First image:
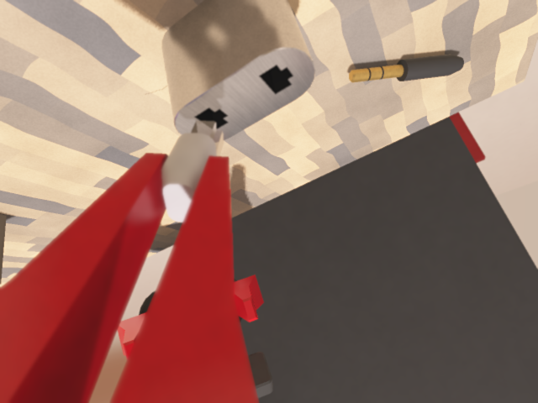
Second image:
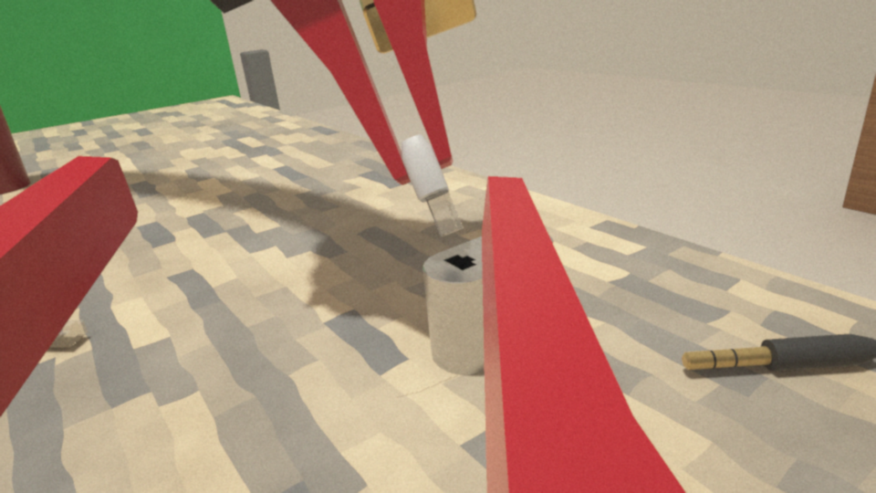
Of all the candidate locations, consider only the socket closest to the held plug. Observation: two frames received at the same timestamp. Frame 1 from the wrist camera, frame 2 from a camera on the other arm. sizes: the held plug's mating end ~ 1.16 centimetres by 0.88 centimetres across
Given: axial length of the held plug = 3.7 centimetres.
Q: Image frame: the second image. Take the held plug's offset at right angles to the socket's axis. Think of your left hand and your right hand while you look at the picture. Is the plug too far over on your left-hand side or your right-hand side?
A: It's too far over on the left-hand side.
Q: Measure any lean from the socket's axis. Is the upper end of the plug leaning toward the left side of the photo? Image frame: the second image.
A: Yes
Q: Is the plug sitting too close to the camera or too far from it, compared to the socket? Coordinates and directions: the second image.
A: Too far
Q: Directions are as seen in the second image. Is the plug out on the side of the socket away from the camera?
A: Yes
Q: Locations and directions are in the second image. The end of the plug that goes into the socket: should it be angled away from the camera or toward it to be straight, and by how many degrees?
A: Away from the camera, 26°
